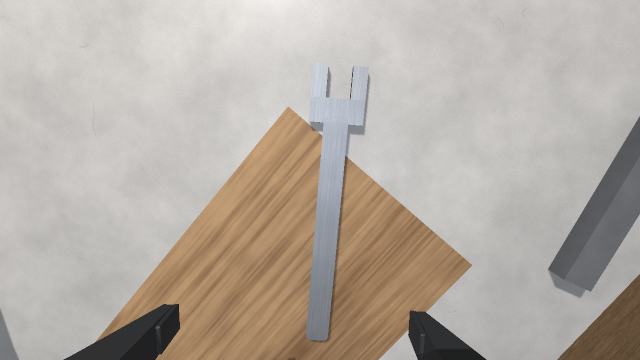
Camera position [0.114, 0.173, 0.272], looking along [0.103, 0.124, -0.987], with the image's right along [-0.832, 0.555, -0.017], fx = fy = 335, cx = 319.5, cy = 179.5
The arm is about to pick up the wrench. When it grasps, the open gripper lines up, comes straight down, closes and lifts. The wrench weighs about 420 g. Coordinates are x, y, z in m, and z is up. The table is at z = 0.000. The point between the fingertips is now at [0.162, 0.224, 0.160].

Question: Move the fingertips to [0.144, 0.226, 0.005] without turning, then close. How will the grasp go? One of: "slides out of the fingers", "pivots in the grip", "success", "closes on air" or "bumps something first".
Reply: success

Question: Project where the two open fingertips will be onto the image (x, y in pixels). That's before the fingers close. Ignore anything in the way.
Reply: [281, 199] and [383, 202]

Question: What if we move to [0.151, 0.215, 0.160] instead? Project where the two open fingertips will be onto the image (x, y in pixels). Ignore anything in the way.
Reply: [189, 280] and [423, 287]

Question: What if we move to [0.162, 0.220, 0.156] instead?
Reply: [177, 301] and [400, 307]

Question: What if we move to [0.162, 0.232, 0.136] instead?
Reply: [214, 298] and [404, 304]

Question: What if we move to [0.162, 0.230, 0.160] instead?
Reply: [189, 327] and [416, 334]

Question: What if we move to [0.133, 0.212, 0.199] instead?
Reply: [176, 306] and [530, 316]

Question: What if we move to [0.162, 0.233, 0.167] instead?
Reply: [187, 347] and [427, 354]
